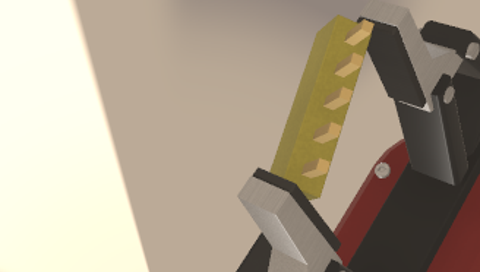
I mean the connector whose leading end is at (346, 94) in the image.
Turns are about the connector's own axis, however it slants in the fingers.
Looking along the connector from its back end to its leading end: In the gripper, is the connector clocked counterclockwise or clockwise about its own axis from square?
Clockwise
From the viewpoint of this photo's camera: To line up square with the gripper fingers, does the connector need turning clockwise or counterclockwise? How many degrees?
15° clockwise
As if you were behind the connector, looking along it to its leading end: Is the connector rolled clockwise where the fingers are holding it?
Yes
